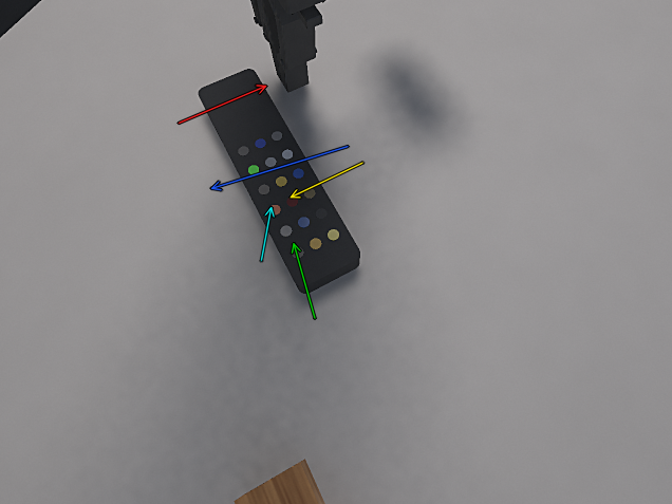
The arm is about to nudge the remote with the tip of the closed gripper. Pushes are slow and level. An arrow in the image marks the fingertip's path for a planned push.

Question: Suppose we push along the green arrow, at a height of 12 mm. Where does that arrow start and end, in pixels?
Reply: From (314, 318) to (293, 243)

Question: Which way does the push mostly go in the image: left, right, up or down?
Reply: up

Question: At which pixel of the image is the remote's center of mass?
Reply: (275, 173)

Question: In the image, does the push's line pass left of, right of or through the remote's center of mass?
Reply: Through it

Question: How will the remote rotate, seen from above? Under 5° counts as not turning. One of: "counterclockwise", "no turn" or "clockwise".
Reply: no turn
